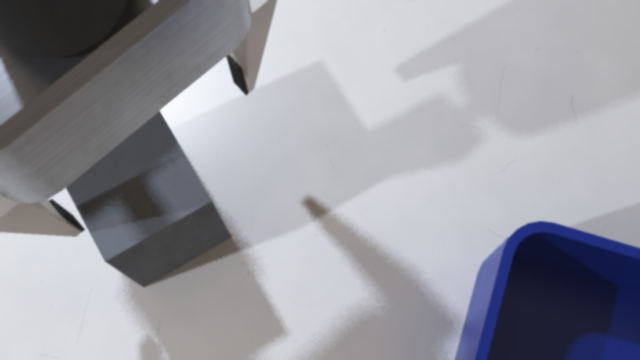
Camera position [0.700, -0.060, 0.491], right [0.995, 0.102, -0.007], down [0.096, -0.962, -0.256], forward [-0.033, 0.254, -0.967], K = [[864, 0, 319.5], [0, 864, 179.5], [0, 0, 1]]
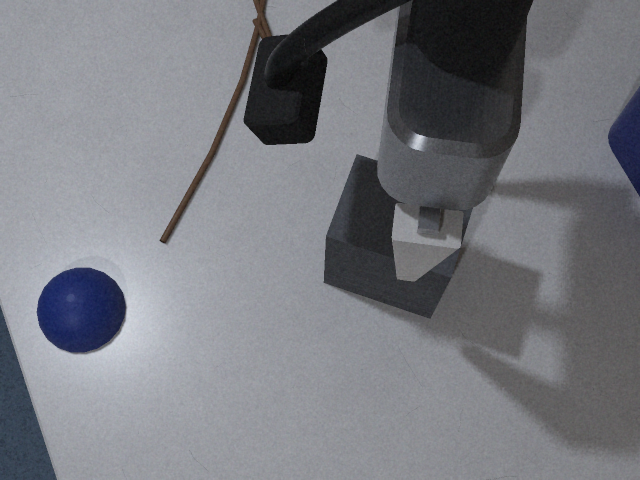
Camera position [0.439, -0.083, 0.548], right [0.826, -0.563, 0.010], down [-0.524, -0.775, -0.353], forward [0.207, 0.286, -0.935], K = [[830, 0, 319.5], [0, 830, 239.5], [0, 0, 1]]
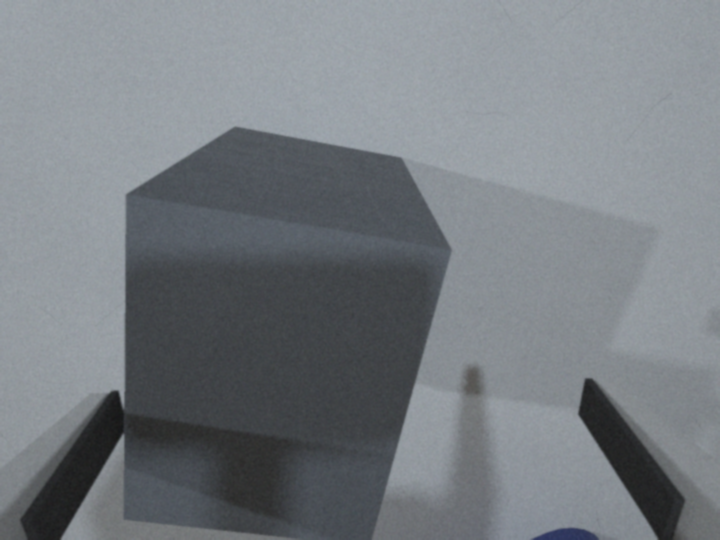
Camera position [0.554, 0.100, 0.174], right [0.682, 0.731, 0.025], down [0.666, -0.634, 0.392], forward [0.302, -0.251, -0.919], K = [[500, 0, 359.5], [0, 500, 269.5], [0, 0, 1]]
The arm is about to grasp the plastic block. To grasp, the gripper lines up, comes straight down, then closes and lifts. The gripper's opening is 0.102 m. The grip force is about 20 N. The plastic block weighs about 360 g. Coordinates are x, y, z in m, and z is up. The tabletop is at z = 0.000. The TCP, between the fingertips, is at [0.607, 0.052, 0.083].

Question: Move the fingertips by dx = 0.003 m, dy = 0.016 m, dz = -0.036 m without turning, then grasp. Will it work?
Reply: No

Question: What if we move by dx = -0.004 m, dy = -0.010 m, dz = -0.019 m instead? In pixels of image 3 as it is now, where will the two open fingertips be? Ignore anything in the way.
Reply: [117, 375] and [508, 365]

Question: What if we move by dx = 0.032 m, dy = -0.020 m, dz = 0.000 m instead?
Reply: [179, 527] and [581, 515]

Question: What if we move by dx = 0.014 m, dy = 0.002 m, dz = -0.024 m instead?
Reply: [208, 376] and [577, 366]

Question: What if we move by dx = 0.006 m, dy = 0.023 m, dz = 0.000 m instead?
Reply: [212, 361] and [684, 349]

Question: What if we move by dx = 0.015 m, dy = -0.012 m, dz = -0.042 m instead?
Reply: [194, 368] and [517, 360]

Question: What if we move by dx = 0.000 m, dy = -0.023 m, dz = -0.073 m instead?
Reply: [167, 314] and [444, 308]
